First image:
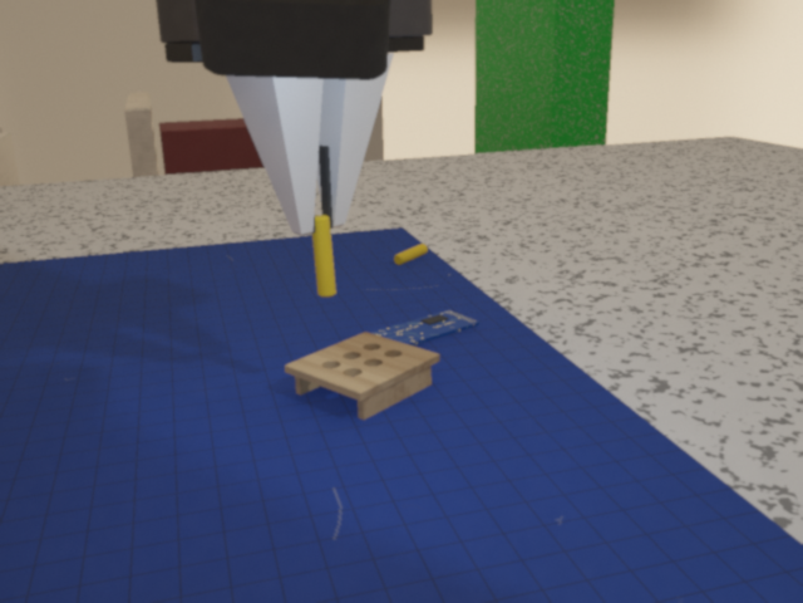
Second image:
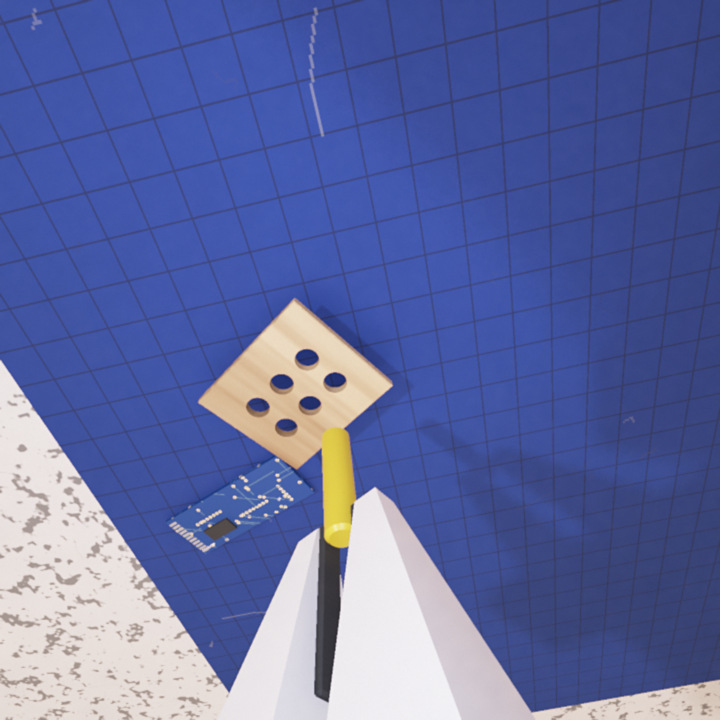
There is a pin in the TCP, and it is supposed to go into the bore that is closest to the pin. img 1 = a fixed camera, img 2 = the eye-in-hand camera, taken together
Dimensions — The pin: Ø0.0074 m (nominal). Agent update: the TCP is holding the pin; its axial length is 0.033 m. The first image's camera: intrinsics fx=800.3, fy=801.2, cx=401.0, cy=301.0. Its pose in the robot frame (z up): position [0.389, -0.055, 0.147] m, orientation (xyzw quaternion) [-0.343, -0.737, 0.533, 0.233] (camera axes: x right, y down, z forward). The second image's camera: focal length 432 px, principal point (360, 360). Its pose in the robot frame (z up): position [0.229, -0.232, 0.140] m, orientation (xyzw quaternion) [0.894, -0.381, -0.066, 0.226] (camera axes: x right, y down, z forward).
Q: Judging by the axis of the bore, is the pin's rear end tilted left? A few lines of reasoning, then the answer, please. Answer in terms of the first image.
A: Tip at (327, 295)
30 mm back along its center line: (320, 222)
If it were straight, that would be at (323, 223)
The difference has a component of 2.9 px left
At about 2.54 px/mm, that's 2.9 / 2.54 = 1.1 mm
Its rear end leans asin(1.1 / 30) = 2° that way, so its tip points right
So: yes
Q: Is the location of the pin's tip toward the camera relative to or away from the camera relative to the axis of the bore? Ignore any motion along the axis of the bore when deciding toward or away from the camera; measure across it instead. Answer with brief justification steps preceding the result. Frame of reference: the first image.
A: The first image: tip at (327, 295), bore at (331, 364)
The second image: tip at (335, 436), bore at (335, 382)
Let g be the gap along the axis, d the offset away from the first image's camera, and s the offset to the right in the first image
s ≈ 0.0 mm
In the first image it looks 28.1 mm out along the axis: 0.92 g + 0.39 d = 28.1
In the second image it looks 14.5 mm out along the axis: 0.5 g + 0.86 d + 0.05 s = 14.5
Solving: g = 31.0 mm, d = -1.2 mm
So: toward
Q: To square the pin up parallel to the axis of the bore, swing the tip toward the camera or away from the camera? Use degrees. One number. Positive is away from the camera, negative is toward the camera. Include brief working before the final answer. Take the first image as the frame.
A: Tip at (327, 295)
30 mm back along its center line: (320, 222)
If it were straight, that would be at (323, 223)
The difference has a component of 0.9 px away from the camera
At about 0.57 px/mm, that's 0.9 / 0.57 = 1.6 mm
Its rear end leans asin(1.6 / 30) = 3° that way, so its tip points toward the camera
So: 3
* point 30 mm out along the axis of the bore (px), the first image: (327, 296)
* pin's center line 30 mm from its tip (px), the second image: (341, 528)
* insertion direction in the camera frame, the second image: [-0.05, -0.45, 0.89]
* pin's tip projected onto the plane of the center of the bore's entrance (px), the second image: (335, 379)
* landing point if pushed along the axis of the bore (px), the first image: (331, 365)
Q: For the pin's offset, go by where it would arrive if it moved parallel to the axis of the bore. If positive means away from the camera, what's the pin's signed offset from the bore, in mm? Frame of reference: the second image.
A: -1.2 mm
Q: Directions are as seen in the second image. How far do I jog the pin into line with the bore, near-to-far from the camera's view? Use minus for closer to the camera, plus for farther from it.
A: +1.2 mm
